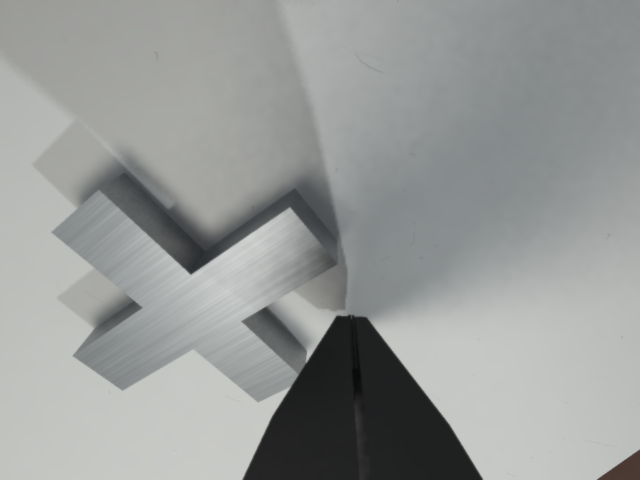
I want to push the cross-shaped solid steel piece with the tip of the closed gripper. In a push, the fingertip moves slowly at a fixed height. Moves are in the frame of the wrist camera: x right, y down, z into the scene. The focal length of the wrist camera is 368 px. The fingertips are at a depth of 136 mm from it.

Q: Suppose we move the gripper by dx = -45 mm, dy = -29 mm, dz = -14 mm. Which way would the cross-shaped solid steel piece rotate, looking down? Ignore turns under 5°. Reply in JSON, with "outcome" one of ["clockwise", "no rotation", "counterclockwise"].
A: {"outcome": "counterclockwise"}
